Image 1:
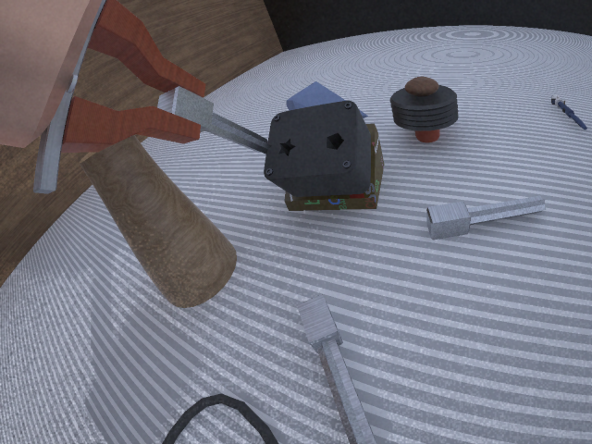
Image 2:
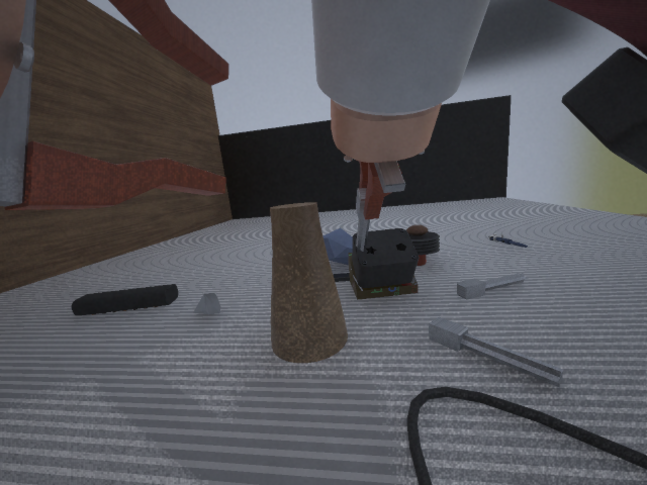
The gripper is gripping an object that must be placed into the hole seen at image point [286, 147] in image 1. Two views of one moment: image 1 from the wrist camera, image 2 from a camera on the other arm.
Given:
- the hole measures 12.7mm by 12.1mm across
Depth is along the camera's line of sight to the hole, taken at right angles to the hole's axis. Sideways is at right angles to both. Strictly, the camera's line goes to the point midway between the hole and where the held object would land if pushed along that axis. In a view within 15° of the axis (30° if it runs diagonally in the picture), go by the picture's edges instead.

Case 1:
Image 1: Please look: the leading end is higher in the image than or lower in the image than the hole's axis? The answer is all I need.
lower
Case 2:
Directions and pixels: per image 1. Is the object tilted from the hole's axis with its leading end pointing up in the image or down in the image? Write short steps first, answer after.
Leading end at (264, 147)
50 mm back along its center line: (208, 122)
If it were straight, that would be at (212, 106)
The difference has a component of 14.2 px down in the image
At about 2.02 px/mm, that's 14.2 / 2.02 = 7.0 mm
Its rear end leans asin(7.0 / 50) = 8° that way, so its leading end points up in the image
Answer: up
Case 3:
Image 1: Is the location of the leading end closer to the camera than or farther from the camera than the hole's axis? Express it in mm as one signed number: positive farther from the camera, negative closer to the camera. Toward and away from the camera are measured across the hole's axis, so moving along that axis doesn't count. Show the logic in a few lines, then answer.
Image 1: leading end at (264, 147), hole at (286, 147)
Image 2: leading end at (360, 247), hole at (370, 250)
Let g be the gap along the axis, d the offset away from image 1's camera, and s the offset downward in image 1
s ≈ 8.5 mm
In image 1 it looks 10.2 mm out along the axis: 0.64 g + 0.77 d - 0.03 s = 10.2
In image 2 it looks -10.3 mm across the axis (right is positive): -0.91 d - 0.41 s = -10.3
Solving: g = 7.3 mm, d = 7.5 mm
Answer: 7.5
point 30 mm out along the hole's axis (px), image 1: (260, 124)
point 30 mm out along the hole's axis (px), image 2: (373, 229)
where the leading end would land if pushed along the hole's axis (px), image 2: (360, 252)
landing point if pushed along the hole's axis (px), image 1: (270, 152)
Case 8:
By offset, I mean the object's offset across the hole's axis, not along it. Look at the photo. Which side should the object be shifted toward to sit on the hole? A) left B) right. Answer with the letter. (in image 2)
B
